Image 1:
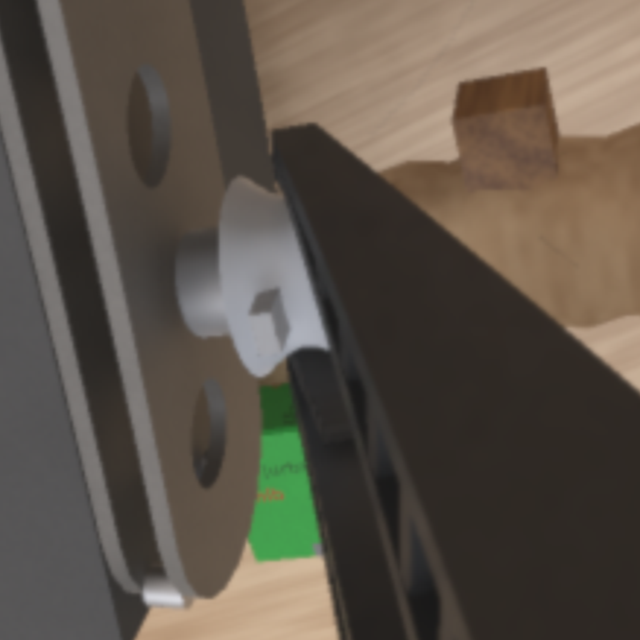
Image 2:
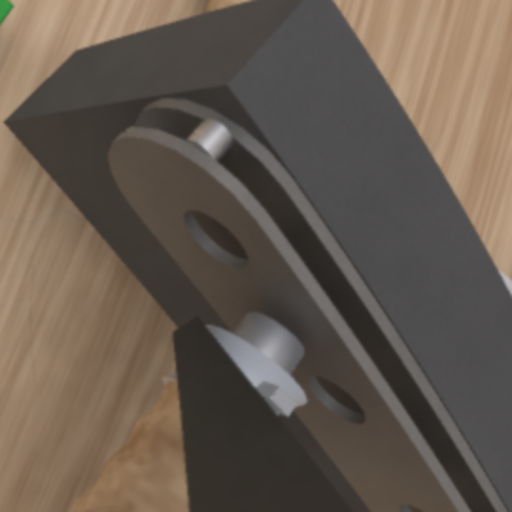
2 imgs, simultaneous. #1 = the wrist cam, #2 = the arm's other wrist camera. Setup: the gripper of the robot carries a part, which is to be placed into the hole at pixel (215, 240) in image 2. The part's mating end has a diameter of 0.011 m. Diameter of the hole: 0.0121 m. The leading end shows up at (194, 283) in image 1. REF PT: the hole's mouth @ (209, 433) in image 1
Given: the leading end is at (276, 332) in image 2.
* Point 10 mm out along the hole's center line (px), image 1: (299, 435)
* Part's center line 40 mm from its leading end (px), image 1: (586, 230)
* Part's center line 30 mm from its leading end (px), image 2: (160, 490)
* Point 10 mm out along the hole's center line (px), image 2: (173, 288)
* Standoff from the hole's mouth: 1.3 mm
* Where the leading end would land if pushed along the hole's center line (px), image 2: (281, 326)
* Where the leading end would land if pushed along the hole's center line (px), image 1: (182, 283)
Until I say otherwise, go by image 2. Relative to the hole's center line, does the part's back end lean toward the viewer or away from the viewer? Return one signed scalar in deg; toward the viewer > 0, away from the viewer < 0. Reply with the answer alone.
-5
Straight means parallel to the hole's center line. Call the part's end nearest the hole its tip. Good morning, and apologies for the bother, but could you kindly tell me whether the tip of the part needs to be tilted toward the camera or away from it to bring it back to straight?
Away
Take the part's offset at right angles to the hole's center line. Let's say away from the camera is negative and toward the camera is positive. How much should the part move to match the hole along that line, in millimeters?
+9.8 mm
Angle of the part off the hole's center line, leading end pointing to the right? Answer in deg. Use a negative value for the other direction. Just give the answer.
-4
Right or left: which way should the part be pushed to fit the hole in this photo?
It should be pushed to the left.
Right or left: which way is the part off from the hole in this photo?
It's off to the right.
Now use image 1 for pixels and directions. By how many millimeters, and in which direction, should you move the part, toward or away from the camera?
10.3 mm away from the camera
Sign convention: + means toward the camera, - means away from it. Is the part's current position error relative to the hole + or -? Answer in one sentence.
The error is +.
